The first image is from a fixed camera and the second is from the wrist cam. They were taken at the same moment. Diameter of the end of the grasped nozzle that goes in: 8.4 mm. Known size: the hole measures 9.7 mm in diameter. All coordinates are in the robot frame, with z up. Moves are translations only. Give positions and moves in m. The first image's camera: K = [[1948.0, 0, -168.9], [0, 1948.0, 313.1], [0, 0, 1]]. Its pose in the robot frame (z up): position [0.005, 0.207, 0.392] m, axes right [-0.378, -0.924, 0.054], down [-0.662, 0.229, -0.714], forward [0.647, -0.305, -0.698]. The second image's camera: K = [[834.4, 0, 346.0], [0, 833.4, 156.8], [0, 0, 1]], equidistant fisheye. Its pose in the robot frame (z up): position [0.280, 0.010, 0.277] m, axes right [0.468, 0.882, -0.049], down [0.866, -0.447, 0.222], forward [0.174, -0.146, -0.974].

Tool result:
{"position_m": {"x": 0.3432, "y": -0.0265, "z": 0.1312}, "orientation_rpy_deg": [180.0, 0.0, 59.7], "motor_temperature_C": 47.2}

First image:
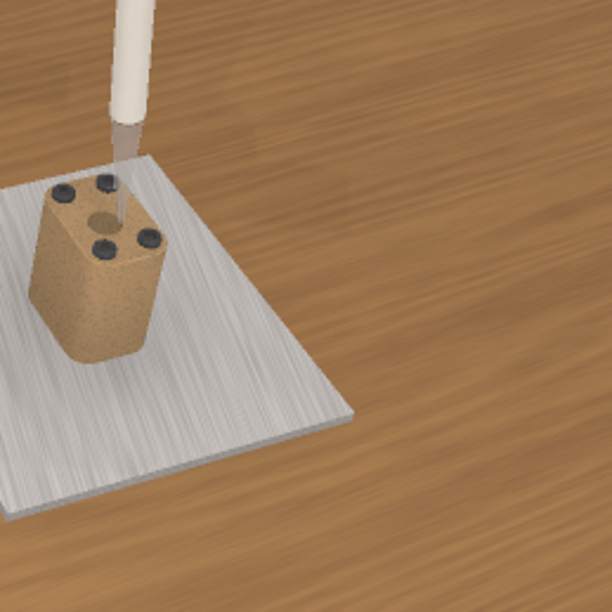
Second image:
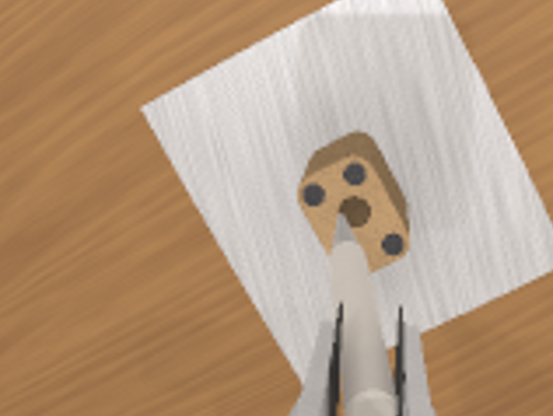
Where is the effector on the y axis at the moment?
-0.0265

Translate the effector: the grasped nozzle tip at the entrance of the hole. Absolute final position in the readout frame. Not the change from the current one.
{"x": 0.3443, "y": -0.0225, "z": 0.1307}
